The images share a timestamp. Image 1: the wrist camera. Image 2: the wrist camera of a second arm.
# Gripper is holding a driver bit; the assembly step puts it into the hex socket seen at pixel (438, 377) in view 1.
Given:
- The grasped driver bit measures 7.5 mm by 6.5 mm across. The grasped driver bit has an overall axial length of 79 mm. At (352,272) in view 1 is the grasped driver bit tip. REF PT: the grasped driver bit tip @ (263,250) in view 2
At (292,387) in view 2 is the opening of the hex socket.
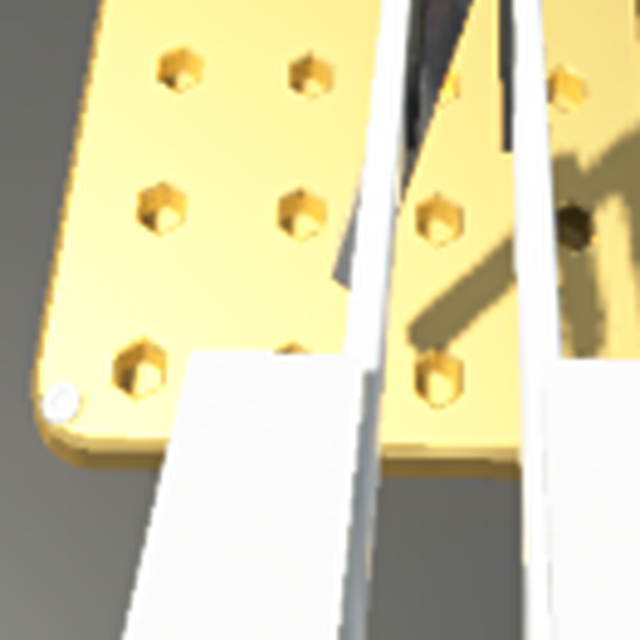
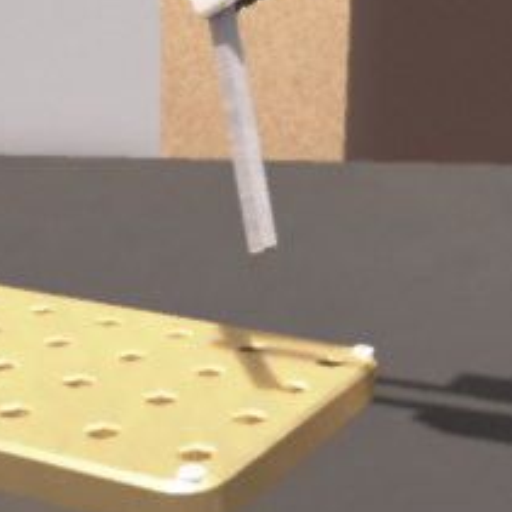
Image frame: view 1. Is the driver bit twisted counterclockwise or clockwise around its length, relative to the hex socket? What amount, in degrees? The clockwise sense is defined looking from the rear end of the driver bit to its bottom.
Clockwise, 0.9°
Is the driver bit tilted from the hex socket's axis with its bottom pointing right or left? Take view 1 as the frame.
Left
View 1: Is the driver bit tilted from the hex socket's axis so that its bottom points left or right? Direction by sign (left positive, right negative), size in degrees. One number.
+3.2
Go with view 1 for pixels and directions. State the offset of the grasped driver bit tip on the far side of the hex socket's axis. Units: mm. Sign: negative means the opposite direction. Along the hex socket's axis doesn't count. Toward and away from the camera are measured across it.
-4.3
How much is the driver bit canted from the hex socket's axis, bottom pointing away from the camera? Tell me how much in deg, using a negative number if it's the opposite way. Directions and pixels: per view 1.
-18.4
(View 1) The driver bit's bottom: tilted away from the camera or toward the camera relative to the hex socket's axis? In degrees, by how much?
Toward, 18.4°
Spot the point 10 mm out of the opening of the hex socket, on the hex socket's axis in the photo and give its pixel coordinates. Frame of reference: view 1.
(446,354)
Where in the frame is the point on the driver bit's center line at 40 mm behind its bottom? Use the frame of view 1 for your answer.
(422,64)
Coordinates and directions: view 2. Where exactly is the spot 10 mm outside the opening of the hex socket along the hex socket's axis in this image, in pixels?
(293,350)
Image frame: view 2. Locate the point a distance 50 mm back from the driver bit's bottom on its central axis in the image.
(225,37)
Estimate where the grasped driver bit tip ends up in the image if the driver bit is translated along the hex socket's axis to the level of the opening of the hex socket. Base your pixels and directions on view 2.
(260,408)
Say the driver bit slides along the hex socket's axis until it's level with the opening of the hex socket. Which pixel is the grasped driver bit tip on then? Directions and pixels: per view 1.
(331,372)
